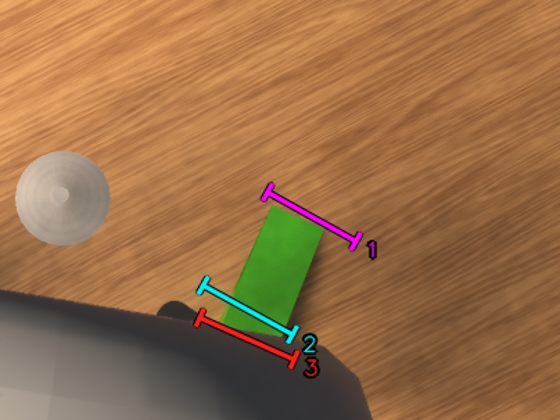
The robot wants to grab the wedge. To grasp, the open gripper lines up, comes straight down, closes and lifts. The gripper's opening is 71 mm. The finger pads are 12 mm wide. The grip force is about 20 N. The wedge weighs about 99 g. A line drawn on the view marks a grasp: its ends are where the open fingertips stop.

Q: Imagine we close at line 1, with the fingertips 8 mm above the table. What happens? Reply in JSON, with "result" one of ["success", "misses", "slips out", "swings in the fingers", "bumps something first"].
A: {"result": "misses"}
